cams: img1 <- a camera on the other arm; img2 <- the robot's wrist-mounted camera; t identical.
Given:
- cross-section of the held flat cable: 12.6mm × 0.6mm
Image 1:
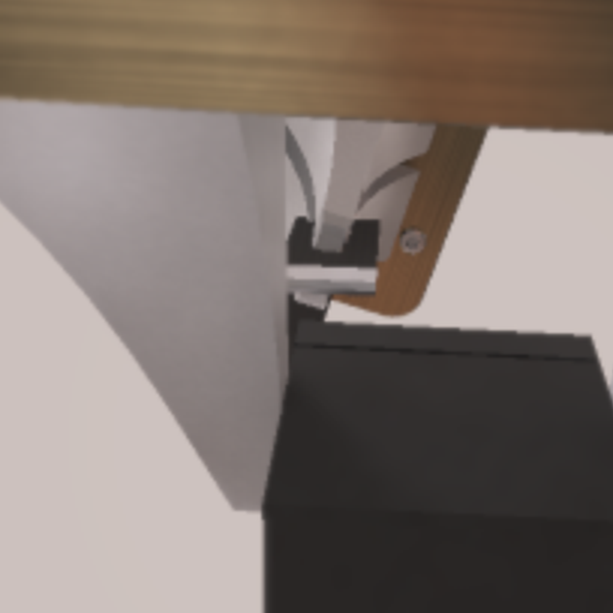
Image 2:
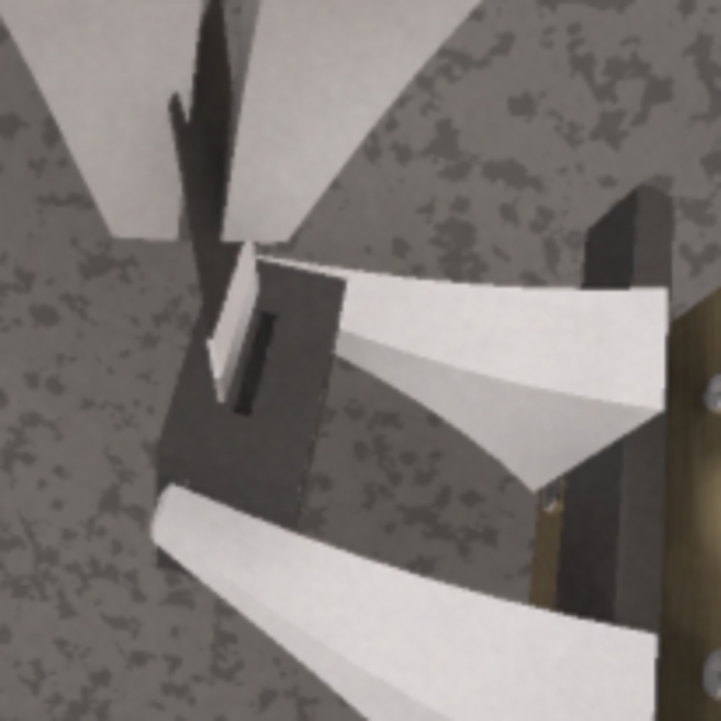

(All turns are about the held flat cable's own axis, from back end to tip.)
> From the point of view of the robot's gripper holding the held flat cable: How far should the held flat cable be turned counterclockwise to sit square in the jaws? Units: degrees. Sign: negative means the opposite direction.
16
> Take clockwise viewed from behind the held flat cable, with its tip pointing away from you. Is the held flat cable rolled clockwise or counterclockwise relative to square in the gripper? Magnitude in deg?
16° clockwise
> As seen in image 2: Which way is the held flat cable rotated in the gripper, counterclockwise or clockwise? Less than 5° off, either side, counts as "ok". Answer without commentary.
clockwise
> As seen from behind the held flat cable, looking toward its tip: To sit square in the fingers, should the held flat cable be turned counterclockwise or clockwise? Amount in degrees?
16° counterclockwise
